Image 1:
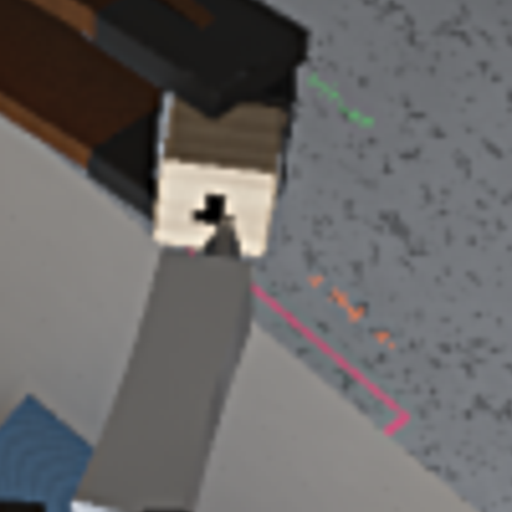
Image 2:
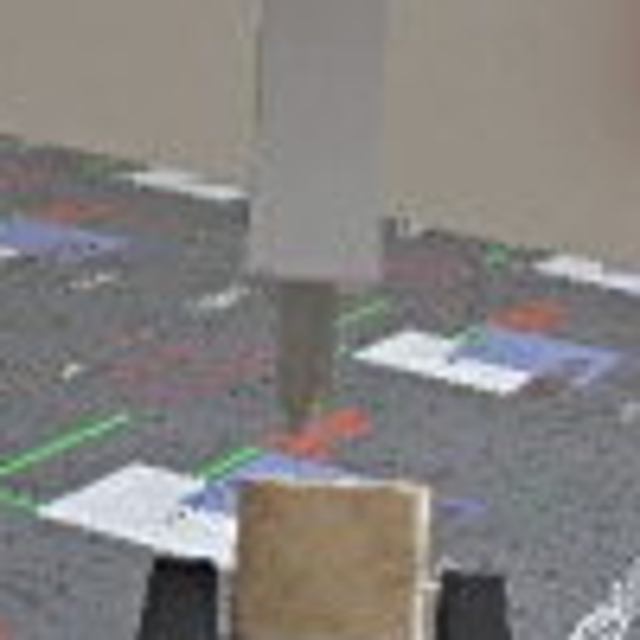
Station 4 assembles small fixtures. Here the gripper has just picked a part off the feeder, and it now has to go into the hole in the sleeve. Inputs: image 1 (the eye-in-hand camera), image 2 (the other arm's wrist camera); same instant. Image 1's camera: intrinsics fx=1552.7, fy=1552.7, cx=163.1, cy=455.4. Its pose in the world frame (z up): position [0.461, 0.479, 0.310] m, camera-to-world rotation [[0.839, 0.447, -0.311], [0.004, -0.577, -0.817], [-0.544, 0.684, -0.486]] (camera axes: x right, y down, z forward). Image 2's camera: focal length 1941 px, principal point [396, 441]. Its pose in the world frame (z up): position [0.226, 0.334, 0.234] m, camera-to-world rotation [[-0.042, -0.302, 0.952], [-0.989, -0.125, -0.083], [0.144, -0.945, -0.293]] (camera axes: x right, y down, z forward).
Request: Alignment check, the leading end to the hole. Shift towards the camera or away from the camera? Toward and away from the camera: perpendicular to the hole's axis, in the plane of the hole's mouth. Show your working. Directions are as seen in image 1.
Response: Image 1: leading end at [227, 224], hole at [214, 209]
Image 2: leading end at [300, 424], hole at [333, 492]
Let g be the gap along the axis, d the offset away from image 1's camera, and s the offset to the right in image 1
s ≈ 2.0 mm
In image 1 it looks 1.8 mm out along the axis: 0.67 g + 0.74 d - 0.01 s = 1.8
In image 2 it looks 5.8 mm out along the axis: 0.99 g - 0.14 s = 5.8
Solving: g = 6.1 mm, d = -3.1 mm
Answer: Away
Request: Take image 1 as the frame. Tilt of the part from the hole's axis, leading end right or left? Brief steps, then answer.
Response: Leading end at [227, 224]
30 mm back along its center line: [176, 388]
If it were straight, that would be at [207, 393]
The difference has a component of 32.0 px left
At about 8.26 px/mm, that's 32.0 / 8.26 = 3.9 mm
Its tail end leans asin(3.9 / 30) = 7° that way, so its leading end points right
Answer: Right
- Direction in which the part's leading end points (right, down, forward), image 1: [0.23, -0.75, 0.62]
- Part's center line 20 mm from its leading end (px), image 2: [312, 198]
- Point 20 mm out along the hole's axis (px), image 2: [345, 268]
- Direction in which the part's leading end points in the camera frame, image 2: [-0.05, 1.00, -0.03]
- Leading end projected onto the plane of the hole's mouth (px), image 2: [296, 493]
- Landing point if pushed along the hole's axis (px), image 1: [231, 193]
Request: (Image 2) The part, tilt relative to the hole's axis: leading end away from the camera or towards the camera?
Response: Away
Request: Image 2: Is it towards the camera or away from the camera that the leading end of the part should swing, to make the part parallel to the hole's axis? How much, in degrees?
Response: 7° towards
